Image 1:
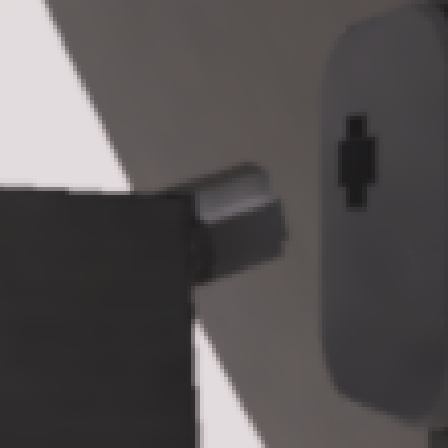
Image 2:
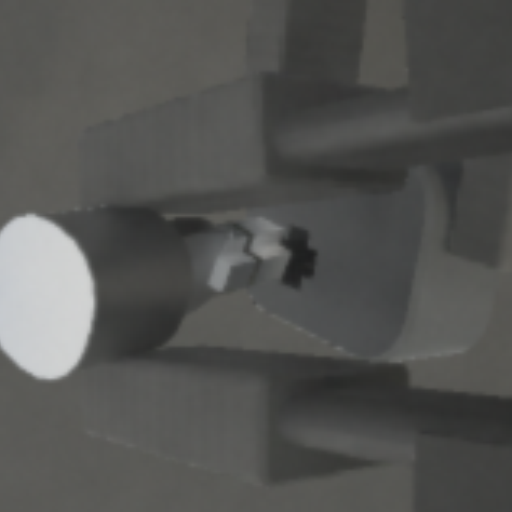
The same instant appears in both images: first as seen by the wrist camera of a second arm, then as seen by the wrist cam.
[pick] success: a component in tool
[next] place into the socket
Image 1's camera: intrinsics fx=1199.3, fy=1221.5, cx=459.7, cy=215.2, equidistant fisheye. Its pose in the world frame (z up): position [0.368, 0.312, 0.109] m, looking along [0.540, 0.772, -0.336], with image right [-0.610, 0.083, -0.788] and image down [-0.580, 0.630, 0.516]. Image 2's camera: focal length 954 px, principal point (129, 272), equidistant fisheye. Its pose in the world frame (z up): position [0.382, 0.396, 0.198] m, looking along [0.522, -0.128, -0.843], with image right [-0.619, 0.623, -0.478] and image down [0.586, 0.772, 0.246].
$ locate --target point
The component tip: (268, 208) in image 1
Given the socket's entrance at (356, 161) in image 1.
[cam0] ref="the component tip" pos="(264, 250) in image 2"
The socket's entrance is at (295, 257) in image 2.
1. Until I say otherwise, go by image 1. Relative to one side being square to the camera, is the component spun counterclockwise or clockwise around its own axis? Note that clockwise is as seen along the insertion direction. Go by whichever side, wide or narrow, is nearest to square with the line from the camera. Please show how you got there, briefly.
Across its tip, its midline runs from (259, 164) to (277, 250)
Square to the camera, that would run from (254, 164) to (282, 252)
So it's rolled about 19° clockwise
Answer: Clockwise

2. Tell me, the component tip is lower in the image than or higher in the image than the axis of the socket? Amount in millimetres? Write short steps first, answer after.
Tip at (268, 208), socket at (356, 161)
Gap along the axis ≈ 9.2 mm
Pushed straight in, it lands at (366, 208)
Its miss has a component of 46.9 px toward the bottom of the picture
Scale that way ≈ 11.39 px/mm
Offset = 46.9 / 11.39 = 4.1 mm
Answer: Lower, 4.1 mm

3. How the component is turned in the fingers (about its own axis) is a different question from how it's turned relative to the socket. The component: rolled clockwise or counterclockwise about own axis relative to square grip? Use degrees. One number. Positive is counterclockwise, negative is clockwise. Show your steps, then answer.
Across its tip, its midline runs from (259, 164) to (277, 250)
Square in the fingers, that would run from (252, 165) to (284, 251)
So it's rolled about 29° clockwise
Answer: -29

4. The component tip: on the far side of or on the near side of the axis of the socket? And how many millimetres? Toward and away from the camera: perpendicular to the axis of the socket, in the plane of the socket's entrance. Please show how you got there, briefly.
Image 1: tip at (268, 208), socket at (356, 161)
Image 2: tip at (264, 250), socket at (295, 257)
Let g be the gap along the axis, d the offset away from image 1's camera, and s the offset downward in image 1
s ≈ 4.1 mm
In image 1 it looks 7.4 mm out along the axis: 0.91 g + 0.41 d - 0.01 s = 7.4
In image 2 it looks -1.0 mm across the axis (down is positive): 0.95 d + 0.3 s = -1.0
Solving: g = 9.2 mm, d = -2.3 mm
Answer: Near side, 2.3 mm

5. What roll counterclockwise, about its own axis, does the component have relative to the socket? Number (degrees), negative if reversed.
-13

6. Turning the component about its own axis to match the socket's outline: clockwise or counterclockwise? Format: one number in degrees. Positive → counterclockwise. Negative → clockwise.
13

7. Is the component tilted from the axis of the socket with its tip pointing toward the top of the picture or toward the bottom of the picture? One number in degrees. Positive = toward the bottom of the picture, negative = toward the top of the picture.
-17

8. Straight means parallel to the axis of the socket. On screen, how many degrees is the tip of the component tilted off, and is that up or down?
17°, up

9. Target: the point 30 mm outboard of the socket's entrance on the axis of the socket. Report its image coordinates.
(23, 155)

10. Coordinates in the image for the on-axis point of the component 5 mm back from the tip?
(214, 226)

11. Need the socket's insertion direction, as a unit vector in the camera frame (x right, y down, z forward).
[0.87, 0.00, 0.49]

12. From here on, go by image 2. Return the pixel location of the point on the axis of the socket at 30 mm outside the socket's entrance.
(104, 260)

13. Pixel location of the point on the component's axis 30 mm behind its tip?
(100, 284)

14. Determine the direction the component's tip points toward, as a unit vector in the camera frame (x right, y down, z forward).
[0.67, -0.13, 0.73]

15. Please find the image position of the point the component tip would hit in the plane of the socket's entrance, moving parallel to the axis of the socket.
(317, 249)
